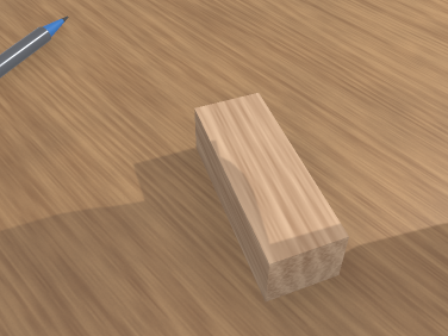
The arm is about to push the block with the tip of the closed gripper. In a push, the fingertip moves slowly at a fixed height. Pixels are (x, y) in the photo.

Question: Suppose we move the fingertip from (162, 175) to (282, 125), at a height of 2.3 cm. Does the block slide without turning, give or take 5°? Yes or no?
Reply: No
